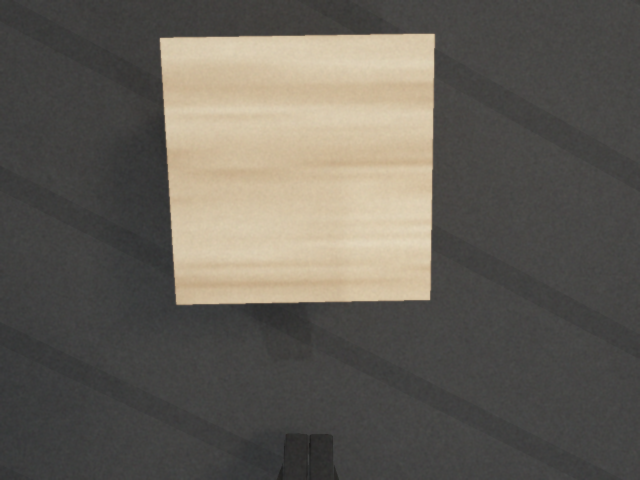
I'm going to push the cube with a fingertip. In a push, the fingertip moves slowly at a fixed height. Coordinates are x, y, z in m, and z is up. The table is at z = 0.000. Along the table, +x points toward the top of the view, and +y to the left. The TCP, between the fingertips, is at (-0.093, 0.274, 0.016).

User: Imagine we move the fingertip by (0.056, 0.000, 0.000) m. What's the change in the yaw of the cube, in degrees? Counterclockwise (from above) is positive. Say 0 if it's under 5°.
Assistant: 0
